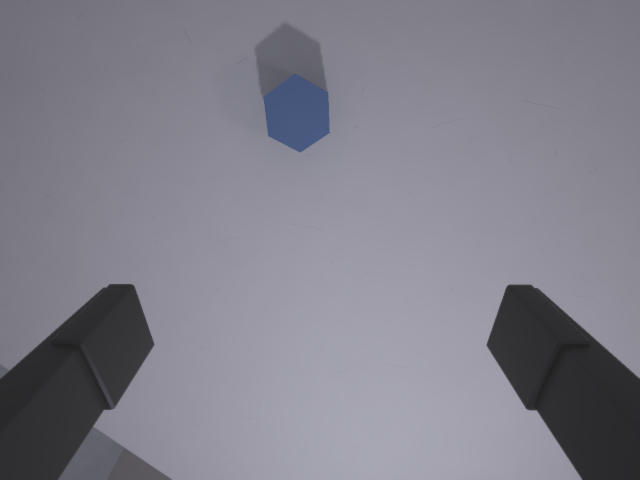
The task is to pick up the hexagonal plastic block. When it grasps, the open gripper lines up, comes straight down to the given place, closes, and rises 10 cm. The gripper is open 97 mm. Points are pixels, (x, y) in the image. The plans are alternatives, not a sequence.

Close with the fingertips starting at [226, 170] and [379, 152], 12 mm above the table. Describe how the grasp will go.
A finger catches its edge, and pushes it aside.

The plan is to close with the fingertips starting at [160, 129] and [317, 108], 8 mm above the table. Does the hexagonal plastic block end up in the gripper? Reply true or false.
false

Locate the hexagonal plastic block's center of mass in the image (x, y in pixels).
[298, 113]
